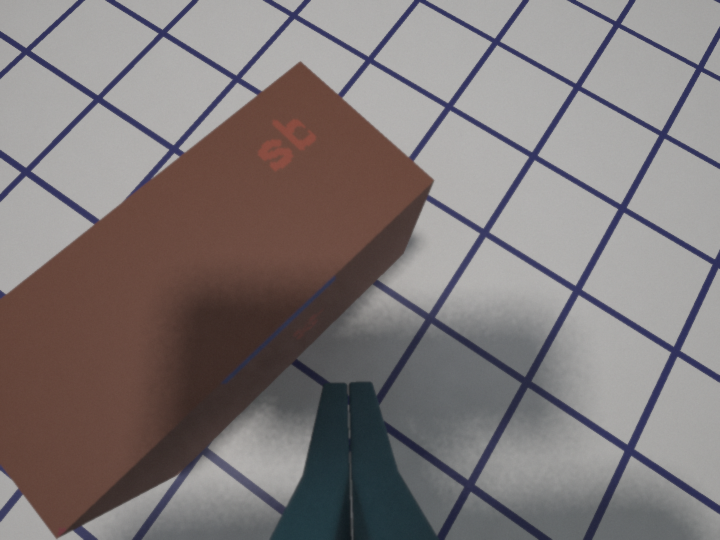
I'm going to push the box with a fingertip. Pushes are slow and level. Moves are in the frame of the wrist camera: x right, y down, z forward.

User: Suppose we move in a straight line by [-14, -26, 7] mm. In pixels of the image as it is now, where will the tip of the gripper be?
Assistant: [288, 291]

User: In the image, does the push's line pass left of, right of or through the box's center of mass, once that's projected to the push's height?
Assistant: Right of it

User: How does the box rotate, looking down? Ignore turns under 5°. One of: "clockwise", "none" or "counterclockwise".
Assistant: counterclockwise

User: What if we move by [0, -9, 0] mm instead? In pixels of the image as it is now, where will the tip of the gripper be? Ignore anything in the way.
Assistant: [348, 375]
